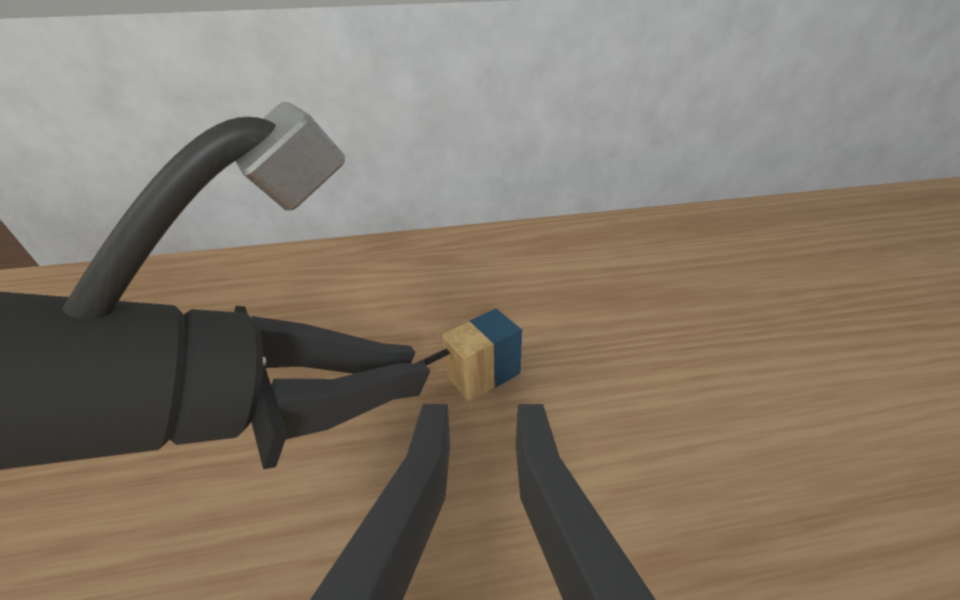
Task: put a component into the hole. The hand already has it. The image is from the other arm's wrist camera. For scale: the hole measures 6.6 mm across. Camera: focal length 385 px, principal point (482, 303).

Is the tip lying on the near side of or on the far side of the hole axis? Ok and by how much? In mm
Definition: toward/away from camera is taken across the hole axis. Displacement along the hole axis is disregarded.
Hard to tell from this view: probably between 12 mm to the near side and 1 mm to the near side. I'd look again from closer, or from another side.

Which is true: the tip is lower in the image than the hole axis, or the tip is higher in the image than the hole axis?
higher

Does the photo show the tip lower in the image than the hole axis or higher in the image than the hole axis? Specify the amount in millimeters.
higher, 4 mm
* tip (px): (447, 351)
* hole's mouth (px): (450, 355)
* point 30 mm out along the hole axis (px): (416, 372)
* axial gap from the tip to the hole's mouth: 2 mm
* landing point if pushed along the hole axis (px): (449, 350)
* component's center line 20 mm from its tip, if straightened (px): (424, 362)
